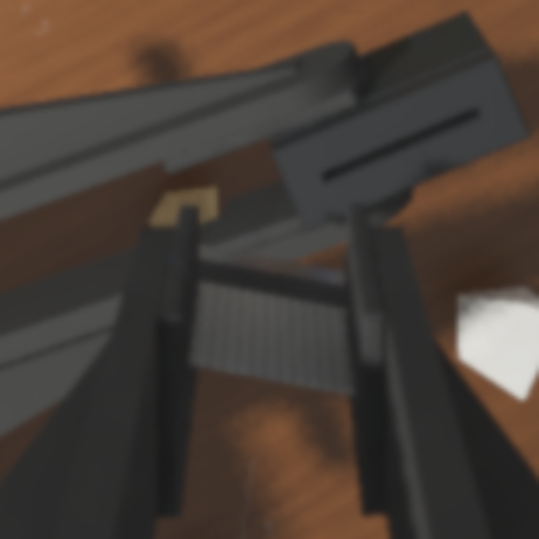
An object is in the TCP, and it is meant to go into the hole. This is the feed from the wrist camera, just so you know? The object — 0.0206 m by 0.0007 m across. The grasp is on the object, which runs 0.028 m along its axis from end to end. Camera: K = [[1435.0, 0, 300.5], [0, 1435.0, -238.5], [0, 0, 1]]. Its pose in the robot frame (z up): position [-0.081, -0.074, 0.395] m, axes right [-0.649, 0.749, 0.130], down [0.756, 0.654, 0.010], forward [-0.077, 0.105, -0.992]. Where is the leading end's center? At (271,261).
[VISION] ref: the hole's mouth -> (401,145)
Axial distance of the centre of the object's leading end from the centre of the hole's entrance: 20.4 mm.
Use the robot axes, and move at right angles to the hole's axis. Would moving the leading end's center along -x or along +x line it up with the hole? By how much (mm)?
-x, 15.8 mm
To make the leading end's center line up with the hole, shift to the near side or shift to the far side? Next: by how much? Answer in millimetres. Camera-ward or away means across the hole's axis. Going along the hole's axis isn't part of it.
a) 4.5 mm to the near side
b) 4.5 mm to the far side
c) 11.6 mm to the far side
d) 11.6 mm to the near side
a
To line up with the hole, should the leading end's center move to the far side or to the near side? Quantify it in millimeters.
near side, 4.5 mm
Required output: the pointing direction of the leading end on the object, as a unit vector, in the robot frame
[-0.09, 0.07, -0.99]
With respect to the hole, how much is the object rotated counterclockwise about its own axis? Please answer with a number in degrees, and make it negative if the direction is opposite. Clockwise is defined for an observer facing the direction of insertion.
-34
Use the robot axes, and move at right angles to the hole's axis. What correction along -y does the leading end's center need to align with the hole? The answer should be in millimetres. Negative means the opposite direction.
-7.9
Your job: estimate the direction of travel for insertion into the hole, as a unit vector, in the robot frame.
[-0.09, 0.07, -0.99]
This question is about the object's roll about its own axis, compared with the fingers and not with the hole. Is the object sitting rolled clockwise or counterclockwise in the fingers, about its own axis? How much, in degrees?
clockwise, 11 degrees
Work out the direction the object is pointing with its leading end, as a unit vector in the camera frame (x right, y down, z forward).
[-0.02, -0.03, 1.00]
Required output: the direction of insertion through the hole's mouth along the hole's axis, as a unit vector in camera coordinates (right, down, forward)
[-0.02, -0.03, 1.00]
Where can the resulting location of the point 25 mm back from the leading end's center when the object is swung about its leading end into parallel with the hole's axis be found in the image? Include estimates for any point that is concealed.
(270,361)
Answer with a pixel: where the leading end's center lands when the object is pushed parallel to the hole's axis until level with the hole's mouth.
(271,200)
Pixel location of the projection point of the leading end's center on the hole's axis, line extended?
(418,200)
